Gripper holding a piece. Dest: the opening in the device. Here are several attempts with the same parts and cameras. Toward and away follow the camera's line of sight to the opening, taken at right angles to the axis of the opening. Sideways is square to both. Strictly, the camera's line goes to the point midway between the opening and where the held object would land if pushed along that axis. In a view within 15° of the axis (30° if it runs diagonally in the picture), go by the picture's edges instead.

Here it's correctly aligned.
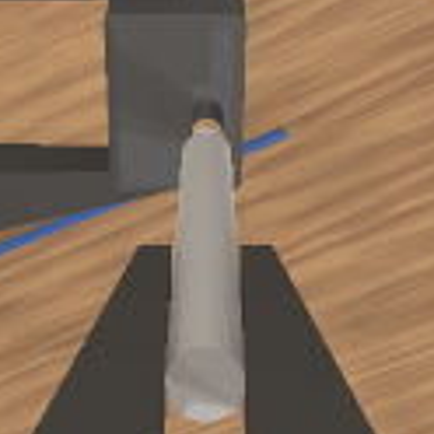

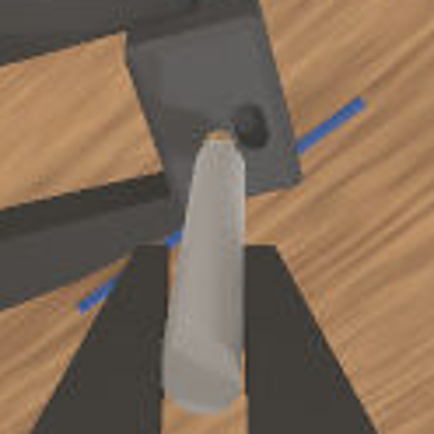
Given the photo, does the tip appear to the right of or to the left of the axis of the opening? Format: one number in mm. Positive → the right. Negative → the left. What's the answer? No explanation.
-6.9
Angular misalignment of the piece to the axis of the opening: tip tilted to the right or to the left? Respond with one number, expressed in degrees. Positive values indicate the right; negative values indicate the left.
4
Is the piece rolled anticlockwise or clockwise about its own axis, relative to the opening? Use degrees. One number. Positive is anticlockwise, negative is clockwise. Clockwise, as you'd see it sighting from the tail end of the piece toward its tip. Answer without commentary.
-3
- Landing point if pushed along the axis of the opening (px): (220, 139)
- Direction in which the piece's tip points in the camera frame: [0.07, -0.43, 0.90]

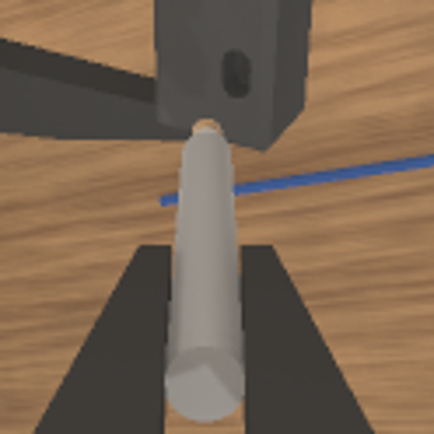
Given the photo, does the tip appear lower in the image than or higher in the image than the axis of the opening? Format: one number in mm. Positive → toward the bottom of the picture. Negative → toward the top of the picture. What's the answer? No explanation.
6.0
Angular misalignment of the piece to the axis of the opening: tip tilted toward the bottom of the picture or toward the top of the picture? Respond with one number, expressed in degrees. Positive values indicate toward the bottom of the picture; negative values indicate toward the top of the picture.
-21
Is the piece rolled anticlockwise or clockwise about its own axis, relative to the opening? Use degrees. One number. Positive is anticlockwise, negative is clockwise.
0
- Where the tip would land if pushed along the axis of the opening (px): (236, 111)
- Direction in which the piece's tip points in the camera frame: [0.02, -0.49, 0.87]

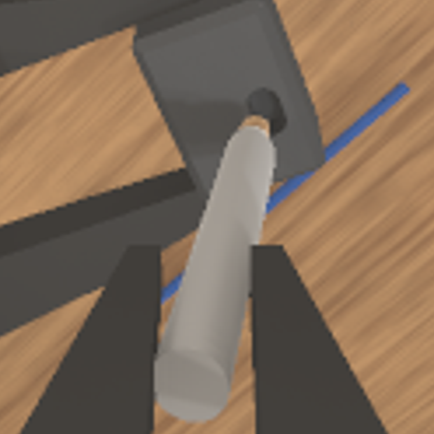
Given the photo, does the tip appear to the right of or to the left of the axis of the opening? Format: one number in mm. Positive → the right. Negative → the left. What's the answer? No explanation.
-3.0
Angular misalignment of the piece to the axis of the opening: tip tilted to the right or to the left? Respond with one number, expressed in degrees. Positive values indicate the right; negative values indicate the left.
10
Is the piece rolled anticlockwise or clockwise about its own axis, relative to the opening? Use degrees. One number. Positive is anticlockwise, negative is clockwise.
-22
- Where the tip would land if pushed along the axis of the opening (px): (254, 125)
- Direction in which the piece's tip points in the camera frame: [0.19, -0.51, 0.84]

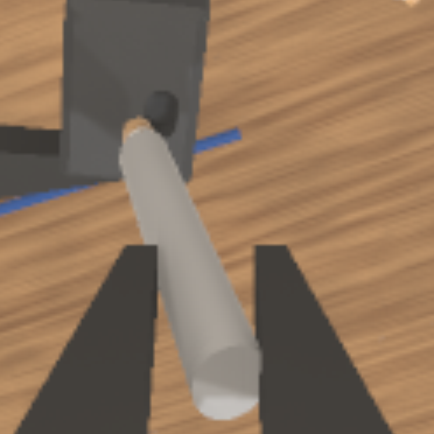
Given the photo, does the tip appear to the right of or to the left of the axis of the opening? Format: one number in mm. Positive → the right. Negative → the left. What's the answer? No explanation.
-4.6
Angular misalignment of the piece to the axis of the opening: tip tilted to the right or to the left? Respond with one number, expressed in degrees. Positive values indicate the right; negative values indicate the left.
-15
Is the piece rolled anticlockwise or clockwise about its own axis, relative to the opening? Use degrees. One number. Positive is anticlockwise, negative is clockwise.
5
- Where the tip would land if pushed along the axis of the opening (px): (139, 123)
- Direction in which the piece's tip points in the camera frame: [-0.25, -0.50, 0.83]

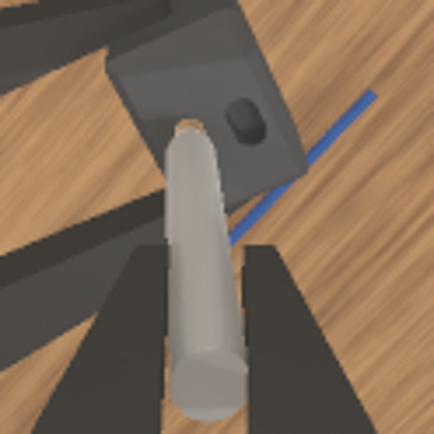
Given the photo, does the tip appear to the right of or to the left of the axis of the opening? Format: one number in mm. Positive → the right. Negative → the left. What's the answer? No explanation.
-13.0
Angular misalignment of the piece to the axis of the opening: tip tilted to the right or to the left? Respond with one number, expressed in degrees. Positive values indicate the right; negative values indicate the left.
1
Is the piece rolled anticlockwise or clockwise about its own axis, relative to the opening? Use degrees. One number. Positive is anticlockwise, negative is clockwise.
-25
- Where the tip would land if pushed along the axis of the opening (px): (189, 138)
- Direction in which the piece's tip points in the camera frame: [-0.05, -0.49, 0.87]
